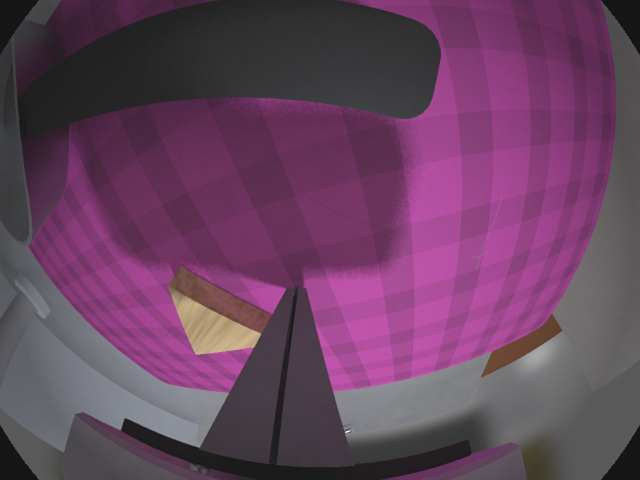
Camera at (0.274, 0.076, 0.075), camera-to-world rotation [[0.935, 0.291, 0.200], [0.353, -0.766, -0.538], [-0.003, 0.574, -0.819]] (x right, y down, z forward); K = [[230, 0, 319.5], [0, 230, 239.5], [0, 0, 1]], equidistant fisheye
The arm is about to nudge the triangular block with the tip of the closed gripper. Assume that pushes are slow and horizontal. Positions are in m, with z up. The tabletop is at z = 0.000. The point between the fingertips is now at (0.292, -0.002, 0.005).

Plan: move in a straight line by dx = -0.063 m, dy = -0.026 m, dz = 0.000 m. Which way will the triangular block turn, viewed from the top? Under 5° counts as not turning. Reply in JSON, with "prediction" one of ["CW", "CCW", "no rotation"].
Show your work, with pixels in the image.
The push goes from (297, 293) to (174, 288).
In the image, it goes mostly left.
The center of mass is at (216, 323). Projected to the push's height, it's at (217, 319).
The push's line passes above the center of mass.
Pushing left, above the center of mass, turns it counterclockwise.
Answer: {"prediction": "CCW"}
